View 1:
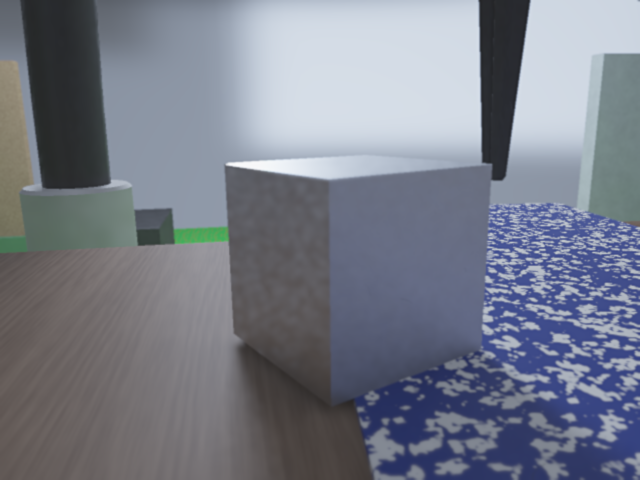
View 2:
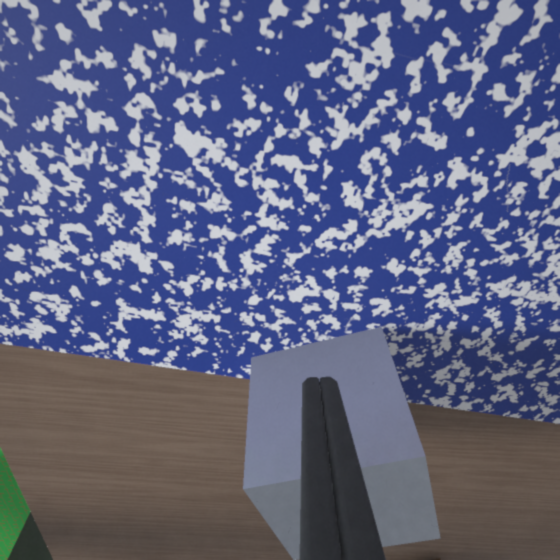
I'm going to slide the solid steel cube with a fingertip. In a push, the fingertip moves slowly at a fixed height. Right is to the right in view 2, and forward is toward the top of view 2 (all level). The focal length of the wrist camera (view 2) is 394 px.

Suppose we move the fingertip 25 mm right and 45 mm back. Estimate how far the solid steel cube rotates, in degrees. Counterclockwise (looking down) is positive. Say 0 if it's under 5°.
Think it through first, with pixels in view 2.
The push goes from (319, 381) to (383, 466).
In view 2, it goes mostly down.
The center of mass is at (338, 440). Projected to the push's height, it's at (345, 490).
The push's line passes right of the center of mass.
Pushing down, right of the center of mass, turns it clockwise.
Answer: -21
